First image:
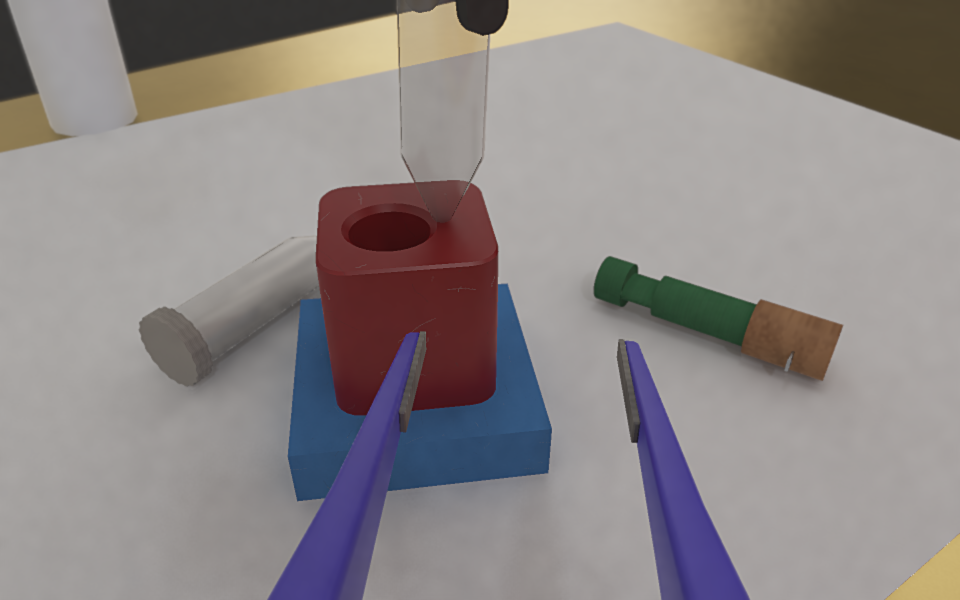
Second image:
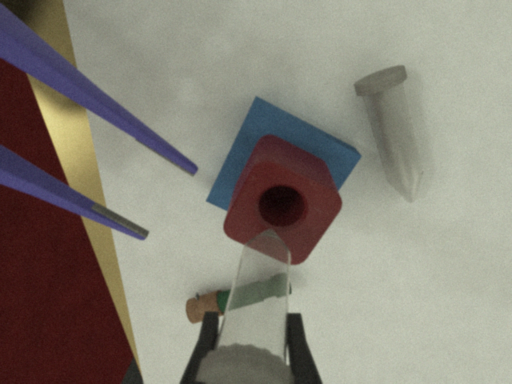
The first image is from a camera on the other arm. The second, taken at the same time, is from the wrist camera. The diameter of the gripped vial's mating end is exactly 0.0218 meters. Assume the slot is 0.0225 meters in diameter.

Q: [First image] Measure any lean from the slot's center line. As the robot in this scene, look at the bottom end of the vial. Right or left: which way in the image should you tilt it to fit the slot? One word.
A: right
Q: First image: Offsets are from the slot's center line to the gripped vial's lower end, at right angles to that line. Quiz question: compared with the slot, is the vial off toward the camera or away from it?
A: Away from it
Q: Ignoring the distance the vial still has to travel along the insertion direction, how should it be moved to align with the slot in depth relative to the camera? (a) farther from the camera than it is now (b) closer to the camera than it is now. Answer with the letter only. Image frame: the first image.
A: b
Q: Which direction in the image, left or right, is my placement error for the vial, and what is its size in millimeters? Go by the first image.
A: Right, 14.5 mm
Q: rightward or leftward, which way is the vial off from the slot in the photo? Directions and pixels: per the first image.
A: rightward
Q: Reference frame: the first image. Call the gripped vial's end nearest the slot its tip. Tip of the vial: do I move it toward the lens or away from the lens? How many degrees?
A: Toward the lens, 3°
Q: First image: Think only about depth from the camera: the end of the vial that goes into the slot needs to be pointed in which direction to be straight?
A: Toward the camera
